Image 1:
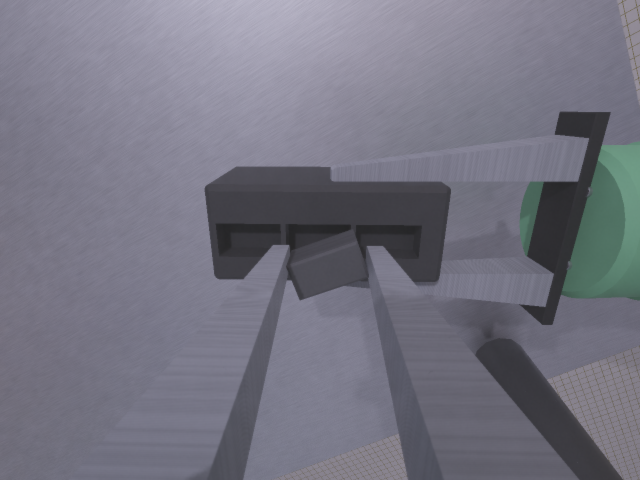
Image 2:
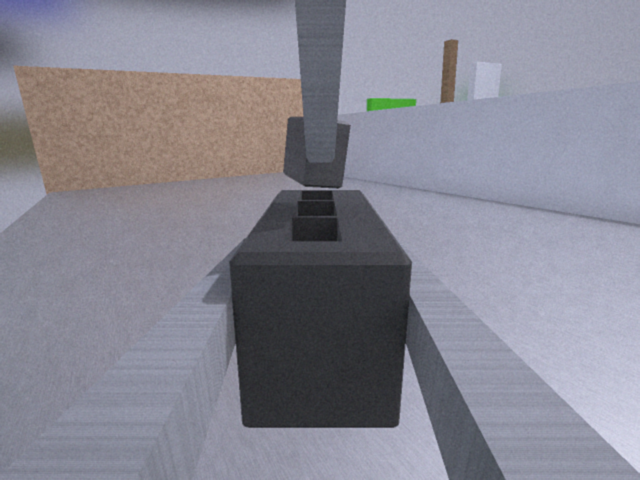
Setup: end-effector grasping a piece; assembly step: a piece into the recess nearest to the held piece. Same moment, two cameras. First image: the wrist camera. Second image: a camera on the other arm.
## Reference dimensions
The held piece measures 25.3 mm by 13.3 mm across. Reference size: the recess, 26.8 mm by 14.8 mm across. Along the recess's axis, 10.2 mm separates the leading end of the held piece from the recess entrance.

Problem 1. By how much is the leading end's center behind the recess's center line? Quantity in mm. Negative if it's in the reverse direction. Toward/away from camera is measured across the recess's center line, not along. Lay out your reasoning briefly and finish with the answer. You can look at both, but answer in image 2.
Image 2: leading end at (310, 181), recess at (315, 207)
Image 1: leading end at (327, 254), recess at (318, 241)
Let g be the gap along the axis, d the offset away from image 2's camera, and s the offset to the right in image 2
s ≈ -1.8 mm
In image 2 it looks 9.1 mm out along the axis: 0.98 g + 0.2 d = 9.1
In image 1 it looks 4.2 mm across the axis (right is positive): -0.99 d - 0.1 s = 4.2
Solving: g = 10.1 mm, d = -4.1 mm
=> -4.1
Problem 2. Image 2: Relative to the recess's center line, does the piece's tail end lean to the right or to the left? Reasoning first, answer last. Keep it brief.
Leading end at (310, 181)
10 mm back along its center line: (313, 152)
If it were straight, that would be at (310, 152)
The difference has a component of 3.5 px to the right
At about 2.93 px/mm, that's 3.5 / 2.93 = 1.2 mm
Its tail end leans asin(1.2 / 10) = 7° that way, so its leading end points to the left
=> right
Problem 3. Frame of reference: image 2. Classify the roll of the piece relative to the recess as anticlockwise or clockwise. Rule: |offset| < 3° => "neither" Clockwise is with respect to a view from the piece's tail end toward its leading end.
anticlockwise
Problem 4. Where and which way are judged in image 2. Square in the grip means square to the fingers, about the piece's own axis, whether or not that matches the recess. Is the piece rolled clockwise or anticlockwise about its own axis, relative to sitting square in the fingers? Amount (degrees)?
20° anticlockwise
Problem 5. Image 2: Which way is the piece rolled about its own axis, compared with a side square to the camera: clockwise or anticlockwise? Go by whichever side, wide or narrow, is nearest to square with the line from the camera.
anticlockwise
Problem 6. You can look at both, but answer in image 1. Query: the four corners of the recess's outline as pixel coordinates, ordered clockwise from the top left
(285, 224), (350, 224), (349, 258), (286, 257)
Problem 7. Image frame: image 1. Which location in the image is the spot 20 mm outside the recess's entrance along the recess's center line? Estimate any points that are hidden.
(316, 260)
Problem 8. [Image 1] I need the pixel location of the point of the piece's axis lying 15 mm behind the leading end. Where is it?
(327, 266)
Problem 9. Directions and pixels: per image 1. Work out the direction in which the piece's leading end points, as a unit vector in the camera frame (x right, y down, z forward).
[0.02, -0.24, 0.97]
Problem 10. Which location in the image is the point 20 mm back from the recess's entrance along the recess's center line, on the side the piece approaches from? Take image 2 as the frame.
(315, 152)
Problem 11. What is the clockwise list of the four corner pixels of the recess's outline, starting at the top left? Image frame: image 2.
(297, 201), (334, 201), (337, 215), (292, 215)
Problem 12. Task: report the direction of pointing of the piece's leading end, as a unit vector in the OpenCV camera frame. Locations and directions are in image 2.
[-0.12, 0.95, 0.29]
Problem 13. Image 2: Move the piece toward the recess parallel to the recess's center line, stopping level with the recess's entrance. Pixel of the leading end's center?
(310, 210)
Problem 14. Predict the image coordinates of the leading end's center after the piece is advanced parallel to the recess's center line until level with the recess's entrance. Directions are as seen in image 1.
(327, 245)
